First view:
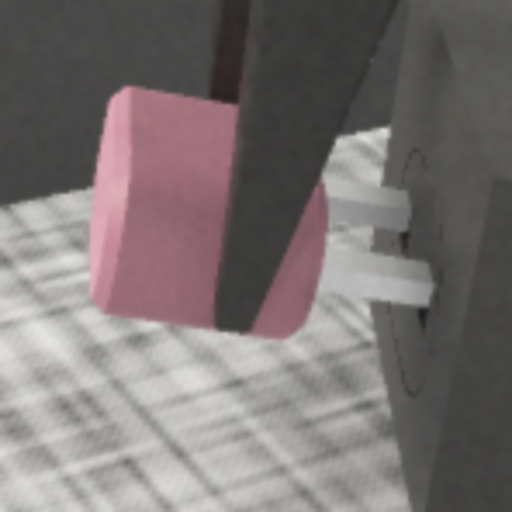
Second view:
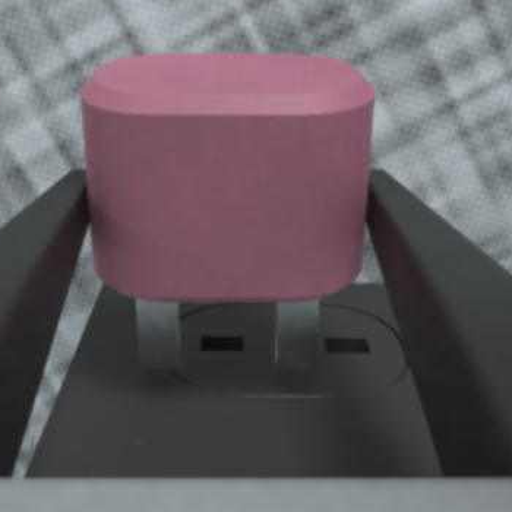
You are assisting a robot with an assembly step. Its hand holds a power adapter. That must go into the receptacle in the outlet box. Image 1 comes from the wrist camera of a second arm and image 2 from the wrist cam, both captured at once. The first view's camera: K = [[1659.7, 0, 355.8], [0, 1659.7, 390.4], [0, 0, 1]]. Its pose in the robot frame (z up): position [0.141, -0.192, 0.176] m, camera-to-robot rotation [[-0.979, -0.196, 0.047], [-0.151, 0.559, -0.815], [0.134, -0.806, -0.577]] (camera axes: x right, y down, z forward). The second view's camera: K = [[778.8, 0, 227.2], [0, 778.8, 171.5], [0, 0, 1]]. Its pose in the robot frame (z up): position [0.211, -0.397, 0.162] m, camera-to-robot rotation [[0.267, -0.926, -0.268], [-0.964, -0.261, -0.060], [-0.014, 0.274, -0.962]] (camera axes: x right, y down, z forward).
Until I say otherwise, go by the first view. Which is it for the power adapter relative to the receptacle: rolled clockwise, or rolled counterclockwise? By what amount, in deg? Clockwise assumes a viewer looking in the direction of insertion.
1° counterclockwise

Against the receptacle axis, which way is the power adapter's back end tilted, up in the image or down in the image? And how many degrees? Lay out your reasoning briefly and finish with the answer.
Tip at [419, 247]
30 mm back along its center line: [228, 215]
If it were straight, that would be at [224, 235]
The difference has a component of 19.6 px up in the image
At about 6.7 px/mm, that's 19.6 / 6.7 = 2.9 mm
Its back end leans asin(2.9 / 30) = 6° that way, so its tip points down in the image
=> 6° up

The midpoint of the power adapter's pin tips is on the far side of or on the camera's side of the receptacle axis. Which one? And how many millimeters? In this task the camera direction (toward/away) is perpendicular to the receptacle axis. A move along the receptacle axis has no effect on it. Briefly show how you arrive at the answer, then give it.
The first view: tip at [419, 247], receptacle at [413, 271]
The second view: tip at [227, 363], receptacle at [284, 344]
Let g be the gap along the axis, d the offset away from the first view's camera, and s the offset downward in the first view
s ≈ -3.8 mm
In the first view it looks -0.8 mm out along the axis: 0.98 g + 0.19 d = -0.8
In the second view it looks -9.1 mm across the axis (right is positive): 0.82 d - 0.58 s = -9.1
Solving: g = 1.9 mm, d = -13.8 mm
=> 13.8 mm to the camera's side

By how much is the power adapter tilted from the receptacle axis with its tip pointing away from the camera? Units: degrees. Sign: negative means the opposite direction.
4

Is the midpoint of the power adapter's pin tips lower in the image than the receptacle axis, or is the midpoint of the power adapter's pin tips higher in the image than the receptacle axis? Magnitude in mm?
3.8 mm higher

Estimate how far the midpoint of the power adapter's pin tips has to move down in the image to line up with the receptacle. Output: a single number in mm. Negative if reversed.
3.8

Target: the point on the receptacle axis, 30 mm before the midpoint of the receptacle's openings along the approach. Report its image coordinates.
[228, 260]

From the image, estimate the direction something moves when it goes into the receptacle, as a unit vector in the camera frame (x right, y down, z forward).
[0.99, 0.05, 0.16]

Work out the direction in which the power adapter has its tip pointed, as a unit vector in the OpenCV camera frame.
[0.96, 0.14, 0.24]

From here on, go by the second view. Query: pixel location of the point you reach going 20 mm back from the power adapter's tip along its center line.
[227, 255]

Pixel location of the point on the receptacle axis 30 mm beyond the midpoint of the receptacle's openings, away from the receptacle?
[289, 181]

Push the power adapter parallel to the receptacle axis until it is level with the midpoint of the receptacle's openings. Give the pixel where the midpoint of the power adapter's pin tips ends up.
[227, 374]

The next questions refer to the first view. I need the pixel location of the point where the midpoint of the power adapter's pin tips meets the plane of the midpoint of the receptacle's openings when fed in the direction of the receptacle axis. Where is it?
[432, 248]
